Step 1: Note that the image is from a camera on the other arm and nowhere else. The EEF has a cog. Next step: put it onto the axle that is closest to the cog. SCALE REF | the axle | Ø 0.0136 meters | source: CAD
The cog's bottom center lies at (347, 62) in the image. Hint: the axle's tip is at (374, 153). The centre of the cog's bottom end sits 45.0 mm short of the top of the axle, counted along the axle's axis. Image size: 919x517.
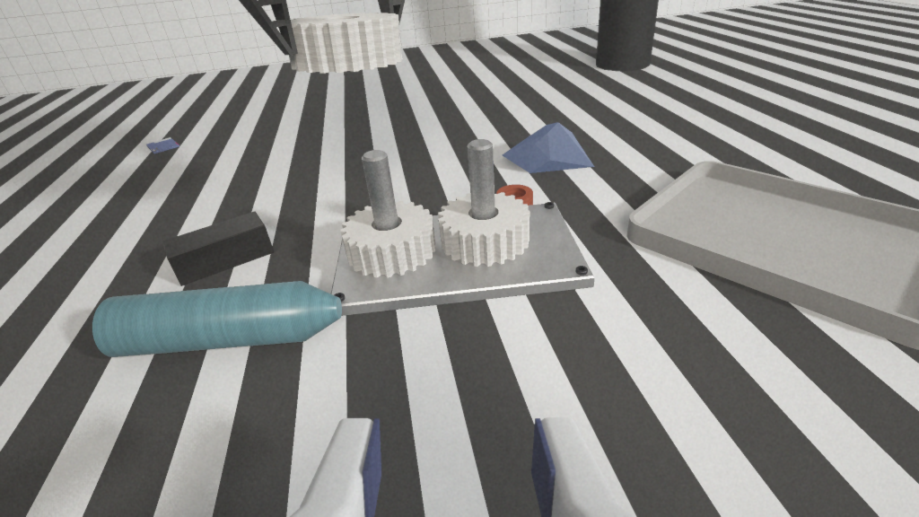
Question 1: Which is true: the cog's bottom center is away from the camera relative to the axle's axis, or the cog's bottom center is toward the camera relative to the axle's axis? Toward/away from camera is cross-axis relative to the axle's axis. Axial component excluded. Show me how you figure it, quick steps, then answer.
Bottom at (347, 62), axle at (374, 153)
Gap along the axis ≈ 45.0 mm
Pushed straight on, it lands at (364, 150)
Its miss has a component of 4.9 px away from the camera
Scale that way ≈ 0.7 px/mm
Offset = 4.9 / 0.7 = 7.0 mm
Answer: Away
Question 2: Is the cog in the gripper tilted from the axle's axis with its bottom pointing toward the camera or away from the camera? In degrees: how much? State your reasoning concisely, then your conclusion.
If it were straight, the cog would be seen about 78° from end-on
It's seen about 82° from end-on
Its back end leans 82 - 78 = 4° away from the camera, so its bottom points toward the camera
Answer: Toward, 4 deg
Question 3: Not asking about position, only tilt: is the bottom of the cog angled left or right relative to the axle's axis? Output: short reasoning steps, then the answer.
Bottom at (347, 62)
10 mm back along its center line: (344, 40)
If it were straight, that would be at (343, 40)
The difference has a component of 1.0 px right
At about 2.13 px/mm, that's 1.0 / 2.13 = 0.5 mm
Its back end leans asin(0.5 / 10) = 3° that way, so its bottom points left
Answer: Left
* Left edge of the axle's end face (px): (363, 155)
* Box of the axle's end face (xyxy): [363, 149, 384, 158]
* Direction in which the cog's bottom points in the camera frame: [0.04, 0.86, 0.51]
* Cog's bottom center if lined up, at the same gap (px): (357, 64)
